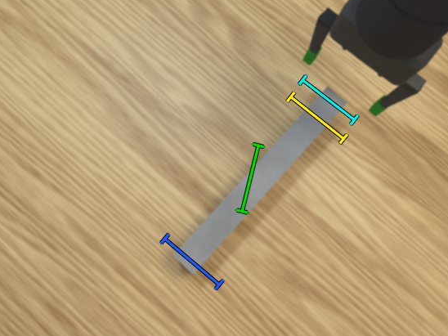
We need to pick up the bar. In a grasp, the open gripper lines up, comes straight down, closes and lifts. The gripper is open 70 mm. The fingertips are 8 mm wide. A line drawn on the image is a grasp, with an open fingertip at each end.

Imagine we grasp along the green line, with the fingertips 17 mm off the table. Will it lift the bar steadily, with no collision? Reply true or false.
false
